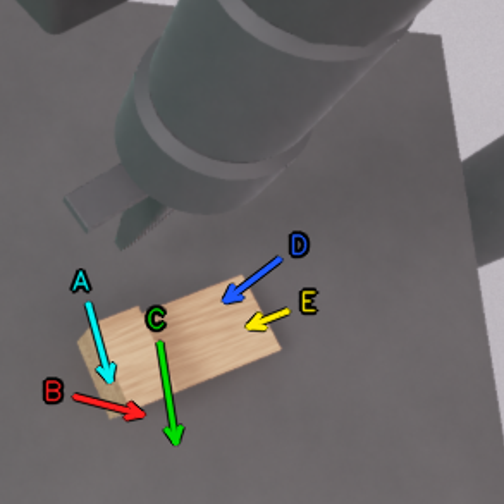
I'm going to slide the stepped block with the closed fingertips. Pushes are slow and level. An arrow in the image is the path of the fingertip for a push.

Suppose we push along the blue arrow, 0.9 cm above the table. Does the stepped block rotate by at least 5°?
No.
